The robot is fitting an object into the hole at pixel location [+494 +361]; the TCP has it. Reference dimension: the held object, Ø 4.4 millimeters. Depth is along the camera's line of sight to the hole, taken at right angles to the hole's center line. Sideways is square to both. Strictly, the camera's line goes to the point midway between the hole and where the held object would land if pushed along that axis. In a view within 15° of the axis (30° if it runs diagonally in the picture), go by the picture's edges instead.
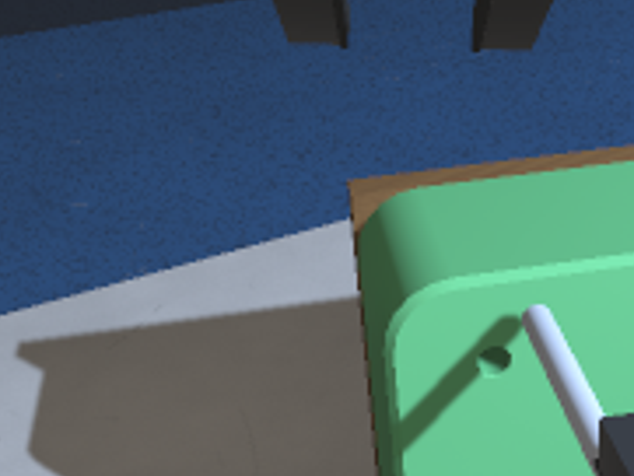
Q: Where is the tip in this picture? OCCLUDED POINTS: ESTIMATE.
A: (534, 315)
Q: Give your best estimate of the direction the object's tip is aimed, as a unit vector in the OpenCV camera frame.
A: [-0.19, -0.49, 0.85]
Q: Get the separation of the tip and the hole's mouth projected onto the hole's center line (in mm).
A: 3.2 mm
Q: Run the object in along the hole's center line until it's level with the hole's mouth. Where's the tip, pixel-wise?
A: (529, 304)
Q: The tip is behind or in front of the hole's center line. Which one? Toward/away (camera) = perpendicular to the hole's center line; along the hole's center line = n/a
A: In front
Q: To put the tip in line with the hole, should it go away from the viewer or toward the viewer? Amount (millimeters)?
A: Away, 6.9 mm
